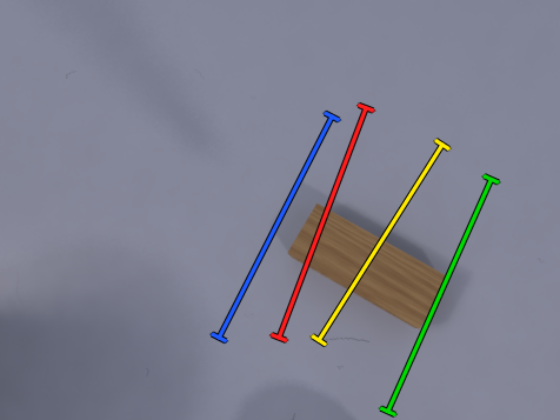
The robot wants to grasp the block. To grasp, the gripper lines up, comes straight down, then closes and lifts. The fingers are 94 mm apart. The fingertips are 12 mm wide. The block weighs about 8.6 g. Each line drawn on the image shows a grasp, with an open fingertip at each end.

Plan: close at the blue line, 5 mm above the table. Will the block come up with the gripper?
No
